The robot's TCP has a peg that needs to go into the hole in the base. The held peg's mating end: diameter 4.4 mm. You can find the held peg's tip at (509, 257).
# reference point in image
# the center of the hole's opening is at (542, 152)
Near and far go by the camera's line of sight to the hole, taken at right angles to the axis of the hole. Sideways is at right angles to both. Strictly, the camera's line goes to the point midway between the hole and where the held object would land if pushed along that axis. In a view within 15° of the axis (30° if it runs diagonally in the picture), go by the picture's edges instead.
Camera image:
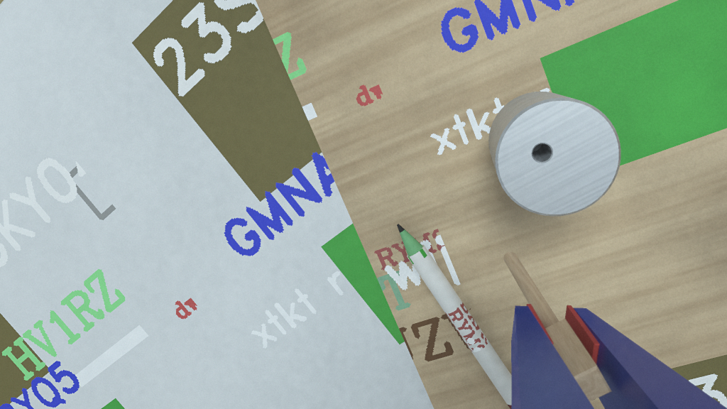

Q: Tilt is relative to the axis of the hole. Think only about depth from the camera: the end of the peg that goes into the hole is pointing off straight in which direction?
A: Toward the camera
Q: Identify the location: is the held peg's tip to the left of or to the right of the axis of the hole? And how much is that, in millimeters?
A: Left, 24 mm
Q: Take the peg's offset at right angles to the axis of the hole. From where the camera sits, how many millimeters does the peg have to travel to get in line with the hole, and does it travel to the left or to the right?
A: 24 mm, to the right
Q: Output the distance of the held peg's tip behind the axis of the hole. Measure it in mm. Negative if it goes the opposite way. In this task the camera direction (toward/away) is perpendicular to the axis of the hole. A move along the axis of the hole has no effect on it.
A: 26
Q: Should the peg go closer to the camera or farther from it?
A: Closer
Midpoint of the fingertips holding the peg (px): (546, 321)
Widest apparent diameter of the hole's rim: 19 px
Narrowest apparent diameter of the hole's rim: 18 px
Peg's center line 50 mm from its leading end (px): (556, 333)
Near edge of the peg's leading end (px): (507, 251)
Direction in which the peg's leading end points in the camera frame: [0.04, -0.28, 0.96]
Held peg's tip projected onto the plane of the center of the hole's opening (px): (507, 247)
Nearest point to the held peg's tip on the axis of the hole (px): (547, 158)
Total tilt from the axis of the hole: 8 degrees
